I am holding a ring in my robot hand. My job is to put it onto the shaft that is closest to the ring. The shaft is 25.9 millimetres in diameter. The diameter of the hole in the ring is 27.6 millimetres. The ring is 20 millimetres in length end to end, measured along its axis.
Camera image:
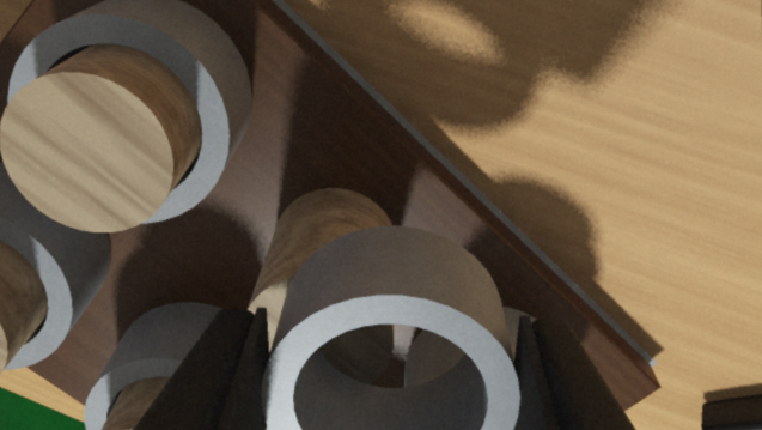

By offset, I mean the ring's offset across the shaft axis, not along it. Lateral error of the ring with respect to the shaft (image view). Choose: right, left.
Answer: Right

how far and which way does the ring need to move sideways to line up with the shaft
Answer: 12.2 mm left

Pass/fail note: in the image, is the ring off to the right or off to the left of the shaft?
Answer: Off to the right

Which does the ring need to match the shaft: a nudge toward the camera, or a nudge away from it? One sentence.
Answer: It needs a nudge away from the camera.

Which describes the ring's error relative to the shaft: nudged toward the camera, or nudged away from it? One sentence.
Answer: It's nudged toward the camera.

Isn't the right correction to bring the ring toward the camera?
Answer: No
